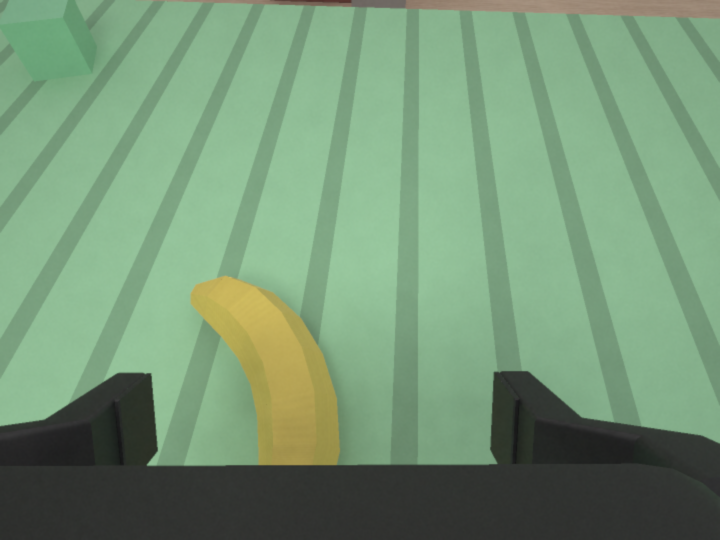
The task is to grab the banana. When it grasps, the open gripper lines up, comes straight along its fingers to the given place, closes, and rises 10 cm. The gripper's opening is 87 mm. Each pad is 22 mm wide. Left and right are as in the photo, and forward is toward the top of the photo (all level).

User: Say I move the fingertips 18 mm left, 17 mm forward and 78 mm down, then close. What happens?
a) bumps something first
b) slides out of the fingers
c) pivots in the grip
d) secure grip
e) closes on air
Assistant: d

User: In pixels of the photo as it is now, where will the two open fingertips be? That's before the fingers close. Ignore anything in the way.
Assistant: [194, 431] and [399, 431]

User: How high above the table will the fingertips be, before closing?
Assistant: 15 mm

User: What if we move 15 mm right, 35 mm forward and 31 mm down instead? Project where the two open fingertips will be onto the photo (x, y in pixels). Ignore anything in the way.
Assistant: [255, 342] and [496, 341]

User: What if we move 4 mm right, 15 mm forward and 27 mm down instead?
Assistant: [210, 395] and [476, 394]

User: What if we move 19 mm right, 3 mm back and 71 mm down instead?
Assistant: [271, 481] and [498, 480]

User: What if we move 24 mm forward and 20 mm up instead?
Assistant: [151, 291] and [493, 289]

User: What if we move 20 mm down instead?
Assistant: [180, 434] and [475, 433]

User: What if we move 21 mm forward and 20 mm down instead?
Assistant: [195, 368] and [465, 367]

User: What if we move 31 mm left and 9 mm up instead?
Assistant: [15, 401] and [371, 399]

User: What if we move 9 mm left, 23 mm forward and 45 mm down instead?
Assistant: [193, 389] and [428, 388]
